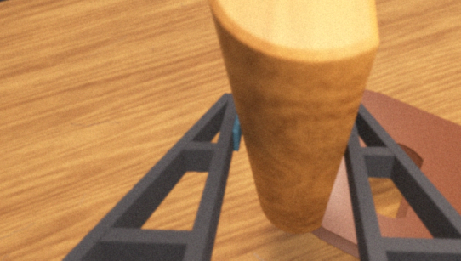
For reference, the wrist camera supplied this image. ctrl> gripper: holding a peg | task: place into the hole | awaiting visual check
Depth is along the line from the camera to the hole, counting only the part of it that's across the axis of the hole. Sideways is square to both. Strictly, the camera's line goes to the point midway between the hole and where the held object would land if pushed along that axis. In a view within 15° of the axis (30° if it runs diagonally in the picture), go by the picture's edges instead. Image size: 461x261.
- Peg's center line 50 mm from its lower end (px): (301, 135)
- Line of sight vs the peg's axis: 14.4°
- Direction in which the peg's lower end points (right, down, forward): [0.01, 0.53, 0.85]
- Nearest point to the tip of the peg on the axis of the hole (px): (394, 175)
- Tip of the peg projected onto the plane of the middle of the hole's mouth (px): (297, 195)
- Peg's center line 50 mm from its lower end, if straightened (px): (301, 135)
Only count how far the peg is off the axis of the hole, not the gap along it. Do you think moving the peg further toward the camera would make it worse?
Yes
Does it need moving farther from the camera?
Yes.
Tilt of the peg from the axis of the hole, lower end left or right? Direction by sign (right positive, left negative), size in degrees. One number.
0.0
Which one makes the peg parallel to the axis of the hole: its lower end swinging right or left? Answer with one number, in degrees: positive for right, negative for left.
0.0
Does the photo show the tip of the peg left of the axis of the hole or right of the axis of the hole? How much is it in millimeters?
Left, 27 mm
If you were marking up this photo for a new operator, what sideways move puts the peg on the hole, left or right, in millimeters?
Right, 27 mm
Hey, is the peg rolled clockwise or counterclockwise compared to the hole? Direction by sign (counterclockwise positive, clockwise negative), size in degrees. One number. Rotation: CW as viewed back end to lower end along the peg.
24.3
